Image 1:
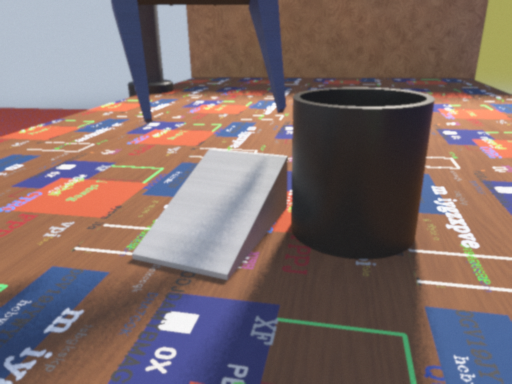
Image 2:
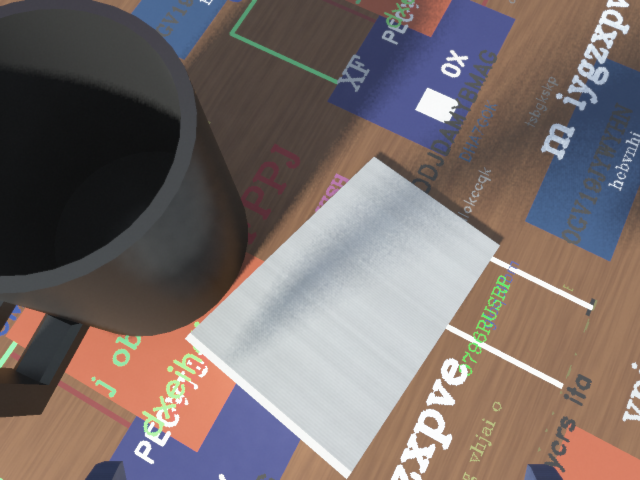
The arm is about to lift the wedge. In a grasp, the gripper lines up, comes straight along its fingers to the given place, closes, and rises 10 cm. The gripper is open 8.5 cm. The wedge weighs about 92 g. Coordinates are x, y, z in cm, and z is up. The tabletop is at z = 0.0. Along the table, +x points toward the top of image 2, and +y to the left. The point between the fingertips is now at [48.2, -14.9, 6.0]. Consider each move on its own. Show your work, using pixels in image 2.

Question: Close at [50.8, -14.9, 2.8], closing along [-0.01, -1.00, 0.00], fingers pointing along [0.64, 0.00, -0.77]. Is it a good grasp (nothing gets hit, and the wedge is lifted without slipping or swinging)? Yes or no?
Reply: Open fingertips: [176, 354] and [473, 356]
Their height above the table: 2.8 cm
Way in: clear.
The fingers overlap it by 1.3 cm from their tips.
They meet a corner or a slope.
That's too steep for friction to hold.
Answer: No

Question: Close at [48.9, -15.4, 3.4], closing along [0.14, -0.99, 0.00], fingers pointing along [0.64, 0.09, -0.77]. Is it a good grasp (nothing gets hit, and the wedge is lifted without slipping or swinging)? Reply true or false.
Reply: Open fingertips: [183, 451] and [501, 403]
Their height above the table: 3.4 cm
Way in: clear.
The fingers overlap it by 0.5 cm from their tips.
They meet a corner or a slope.
That's too steep for friction to hold.
Answer: false
